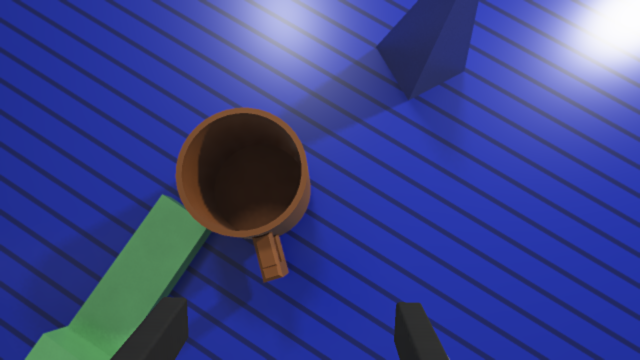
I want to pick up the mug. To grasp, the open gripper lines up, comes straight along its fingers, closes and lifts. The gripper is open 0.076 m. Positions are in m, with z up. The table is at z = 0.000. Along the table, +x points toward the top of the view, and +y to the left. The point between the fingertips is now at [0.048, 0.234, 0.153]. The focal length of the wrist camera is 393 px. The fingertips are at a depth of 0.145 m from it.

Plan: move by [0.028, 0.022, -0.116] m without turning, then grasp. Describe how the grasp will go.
It's held firmly, and lifts cleanly.

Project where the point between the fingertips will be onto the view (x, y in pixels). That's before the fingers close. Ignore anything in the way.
[271, 246]

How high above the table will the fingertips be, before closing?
0.038 m

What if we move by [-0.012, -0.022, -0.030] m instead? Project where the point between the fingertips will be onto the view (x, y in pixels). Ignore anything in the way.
[346, 336]

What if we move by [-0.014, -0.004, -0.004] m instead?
[302, 356]

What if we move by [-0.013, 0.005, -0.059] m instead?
[288, 325]

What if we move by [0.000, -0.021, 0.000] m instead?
[348, 320]

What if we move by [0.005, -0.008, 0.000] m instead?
[312, 306]

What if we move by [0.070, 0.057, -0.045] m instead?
[187, 162]

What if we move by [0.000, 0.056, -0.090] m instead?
[207, 292]
